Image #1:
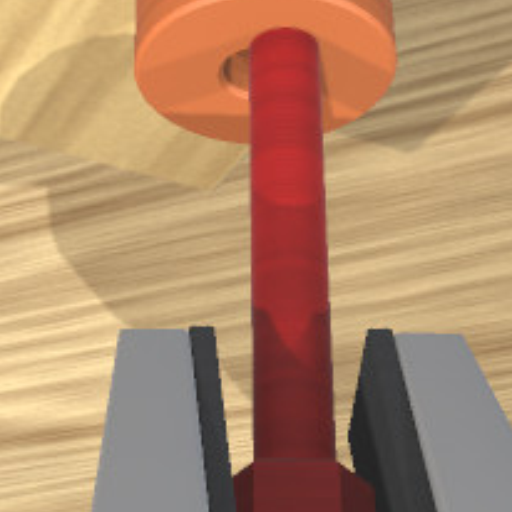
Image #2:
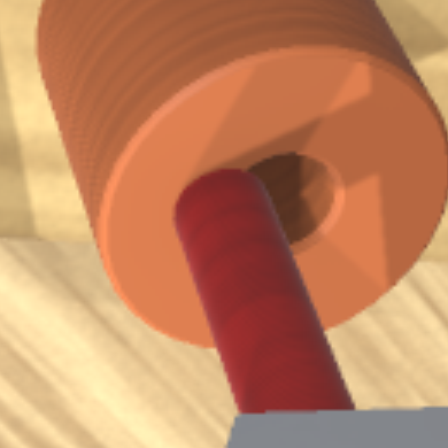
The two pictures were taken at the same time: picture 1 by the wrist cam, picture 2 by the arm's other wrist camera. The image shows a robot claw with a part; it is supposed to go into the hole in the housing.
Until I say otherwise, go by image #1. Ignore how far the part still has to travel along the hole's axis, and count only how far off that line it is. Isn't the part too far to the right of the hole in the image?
Yes

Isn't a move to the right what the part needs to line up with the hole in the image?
No

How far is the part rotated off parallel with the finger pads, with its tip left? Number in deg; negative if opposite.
-3

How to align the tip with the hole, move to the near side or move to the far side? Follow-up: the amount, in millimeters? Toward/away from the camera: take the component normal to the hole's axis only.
far side, 3 mm

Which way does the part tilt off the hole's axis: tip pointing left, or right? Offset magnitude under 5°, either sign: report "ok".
ok

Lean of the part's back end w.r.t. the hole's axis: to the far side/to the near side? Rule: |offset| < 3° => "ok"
ok

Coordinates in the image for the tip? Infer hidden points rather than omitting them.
(283, 49)

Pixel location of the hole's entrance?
(264, 74)

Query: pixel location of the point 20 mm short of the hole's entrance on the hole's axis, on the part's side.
(271, 300)

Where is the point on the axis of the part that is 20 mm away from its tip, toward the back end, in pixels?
(289, 276)

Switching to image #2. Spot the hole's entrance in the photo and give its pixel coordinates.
(282, 206)

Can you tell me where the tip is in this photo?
(221, 208)

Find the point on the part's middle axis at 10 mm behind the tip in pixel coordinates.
(265, 326)

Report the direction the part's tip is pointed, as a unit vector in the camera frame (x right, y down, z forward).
[-0.36, -0.43, 0.83]

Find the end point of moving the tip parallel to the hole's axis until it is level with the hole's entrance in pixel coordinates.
(220, 206)

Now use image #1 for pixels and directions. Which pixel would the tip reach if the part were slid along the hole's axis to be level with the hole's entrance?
(283, 47)
